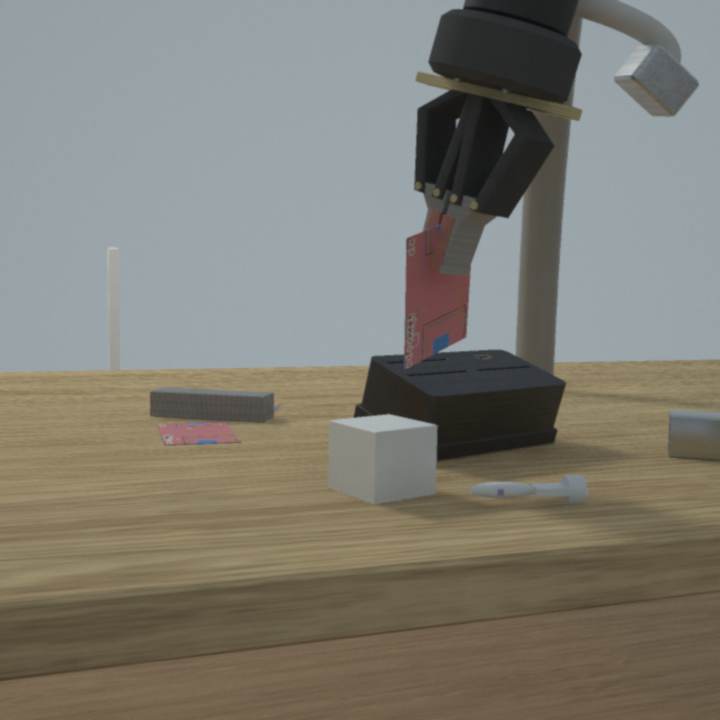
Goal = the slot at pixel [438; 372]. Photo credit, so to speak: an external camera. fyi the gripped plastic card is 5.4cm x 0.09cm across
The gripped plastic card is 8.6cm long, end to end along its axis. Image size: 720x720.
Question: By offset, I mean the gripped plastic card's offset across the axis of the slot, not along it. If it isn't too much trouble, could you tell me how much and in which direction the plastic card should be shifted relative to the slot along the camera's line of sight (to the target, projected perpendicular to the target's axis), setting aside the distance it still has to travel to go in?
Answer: 56.4 mm away from the camera

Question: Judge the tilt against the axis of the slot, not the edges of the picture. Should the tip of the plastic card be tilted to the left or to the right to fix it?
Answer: The tip should be tilted to the left.

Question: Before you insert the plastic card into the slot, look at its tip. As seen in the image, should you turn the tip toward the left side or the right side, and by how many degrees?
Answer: The left side, 9 degrees

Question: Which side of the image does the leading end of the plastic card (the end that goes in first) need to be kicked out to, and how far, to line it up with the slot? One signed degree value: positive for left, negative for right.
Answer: 9°

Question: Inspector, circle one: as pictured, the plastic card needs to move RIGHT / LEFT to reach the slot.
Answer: Right

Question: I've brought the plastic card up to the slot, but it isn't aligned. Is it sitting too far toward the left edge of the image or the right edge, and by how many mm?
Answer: The left edge, 4.7 mm

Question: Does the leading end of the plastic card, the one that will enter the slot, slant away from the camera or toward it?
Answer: away

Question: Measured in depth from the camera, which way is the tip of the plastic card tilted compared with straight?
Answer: Away from the camera

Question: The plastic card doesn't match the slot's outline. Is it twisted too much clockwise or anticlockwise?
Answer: anticlockwise
